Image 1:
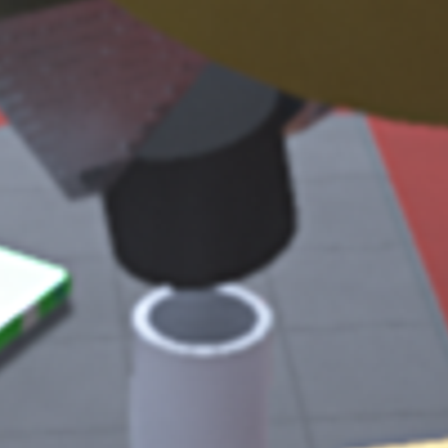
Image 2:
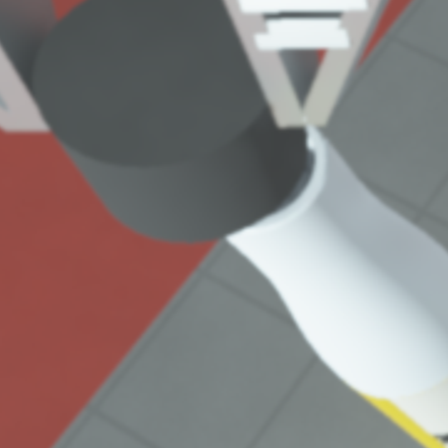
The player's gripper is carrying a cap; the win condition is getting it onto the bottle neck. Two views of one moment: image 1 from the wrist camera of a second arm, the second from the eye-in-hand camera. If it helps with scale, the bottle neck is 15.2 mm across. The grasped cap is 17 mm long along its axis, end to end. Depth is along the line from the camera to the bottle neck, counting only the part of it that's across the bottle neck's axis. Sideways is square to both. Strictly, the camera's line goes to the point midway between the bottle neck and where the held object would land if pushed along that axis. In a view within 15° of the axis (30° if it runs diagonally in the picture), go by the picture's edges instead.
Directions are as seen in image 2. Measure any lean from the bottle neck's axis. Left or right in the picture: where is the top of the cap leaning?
Right
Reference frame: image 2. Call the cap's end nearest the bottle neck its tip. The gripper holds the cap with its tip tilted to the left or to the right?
The tip is tilted to the left.
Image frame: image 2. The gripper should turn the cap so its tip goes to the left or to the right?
So the tip goes to the right.
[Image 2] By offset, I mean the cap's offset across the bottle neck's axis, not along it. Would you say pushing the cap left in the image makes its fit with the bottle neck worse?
Yes
